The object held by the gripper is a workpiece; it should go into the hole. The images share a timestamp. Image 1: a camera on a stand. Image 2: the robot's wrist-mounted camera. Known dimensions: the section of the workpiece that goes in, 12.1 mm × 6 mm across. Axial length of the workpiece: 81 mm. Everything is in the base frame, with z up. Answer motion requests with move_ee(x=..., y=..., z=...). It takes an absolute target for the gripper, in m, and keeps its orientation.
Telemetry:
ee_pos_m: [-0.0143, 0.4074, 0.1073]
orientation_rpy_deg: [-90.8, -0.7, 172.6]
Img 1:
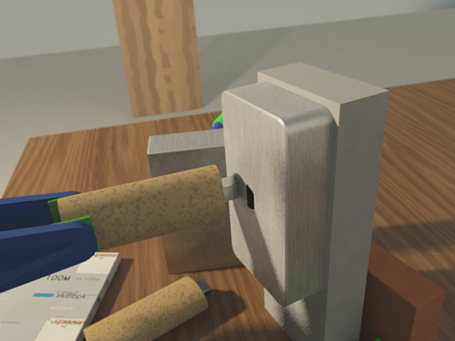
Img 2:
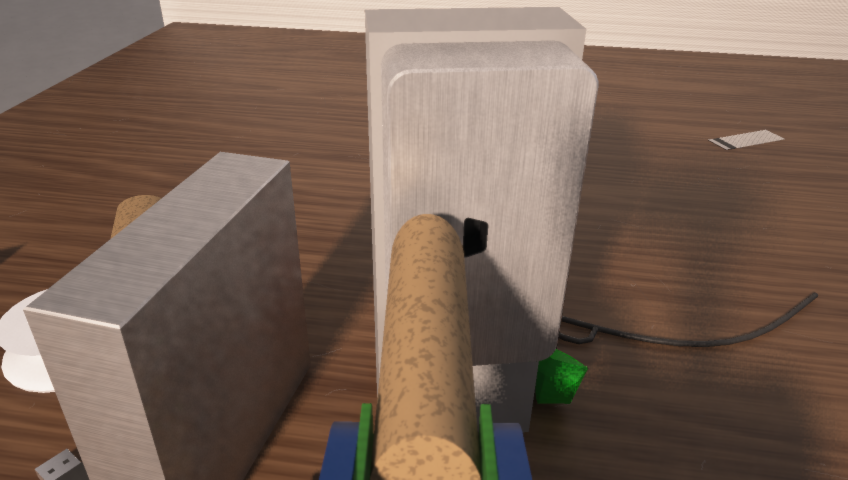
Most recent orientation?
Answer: [-90.8, -0.7, 172.6]
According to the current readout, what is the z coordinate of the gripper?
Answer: 0.1073
